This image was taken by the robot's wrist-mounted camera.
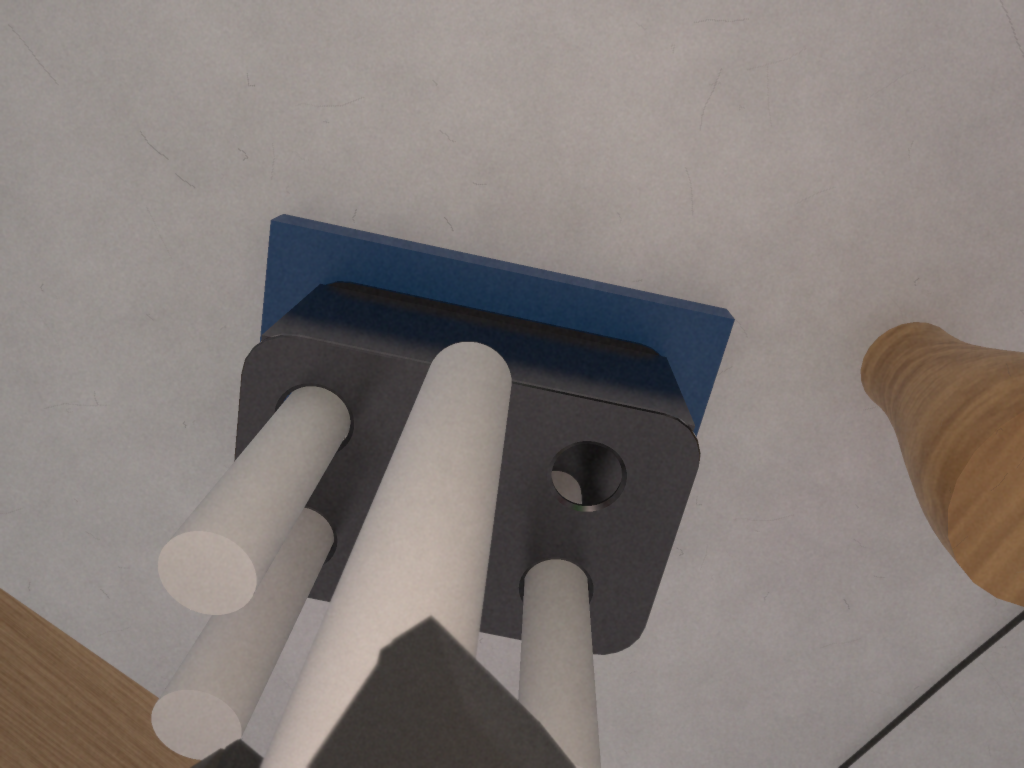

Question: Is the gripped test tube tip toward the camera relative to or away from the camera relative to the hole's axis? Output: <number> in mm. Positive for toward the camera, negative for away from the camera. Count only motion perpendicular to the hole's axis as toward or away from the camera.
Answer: 33.0
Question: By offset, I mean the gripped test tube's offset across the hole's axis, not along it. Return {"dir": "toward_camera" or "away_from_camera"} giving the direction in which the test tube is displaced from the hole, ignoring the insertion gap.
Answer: {"dir": "toward_camera"}
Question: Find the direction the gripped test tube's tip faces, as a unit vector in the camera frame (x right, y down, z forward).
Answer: [0.05, -0.36, 0.93]
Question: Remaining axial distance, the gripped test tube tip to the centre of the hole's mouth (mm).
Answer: 24.9 mm
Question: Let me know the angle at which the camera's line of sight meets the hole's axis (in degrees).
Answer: 28 degrees
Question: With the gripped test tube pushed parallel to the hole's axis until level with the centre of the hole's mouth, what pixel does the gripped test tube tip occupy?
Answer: (480, 339)
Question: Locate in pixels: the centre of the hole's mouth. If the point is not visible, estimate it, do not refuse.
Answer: (586, 477)
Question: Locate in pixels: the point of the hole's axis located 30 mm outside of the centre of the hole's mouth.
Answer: (593, 547)
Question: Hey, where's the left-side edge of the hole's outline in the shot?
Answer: (551, 475)
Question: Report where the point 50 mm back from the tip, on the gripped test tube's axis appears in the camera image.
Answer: (433, 514)
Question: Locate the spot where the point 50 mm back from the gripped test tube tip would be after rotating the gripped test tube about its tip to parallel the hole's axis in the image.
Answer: (433, 514)
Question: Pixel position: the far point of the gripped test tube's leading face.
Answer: (469, 414)
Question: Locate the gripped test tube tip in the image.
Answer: (470, 379)
